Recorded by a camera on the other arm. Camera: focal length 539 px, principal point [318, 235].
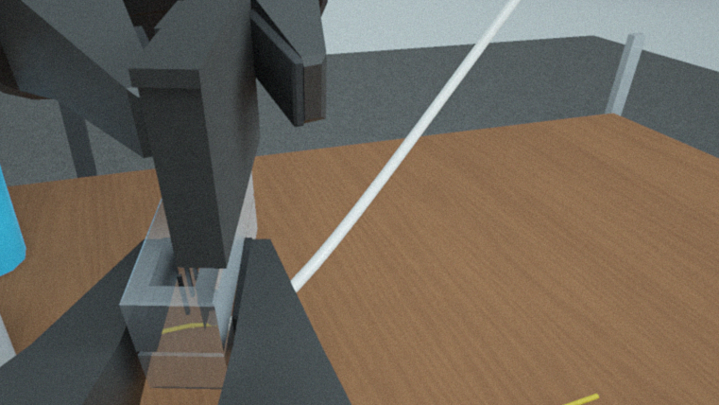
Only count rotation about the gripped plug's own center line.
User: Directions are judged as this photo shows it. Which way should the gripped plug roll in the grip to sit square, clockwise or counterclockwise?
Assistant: counterclockwise
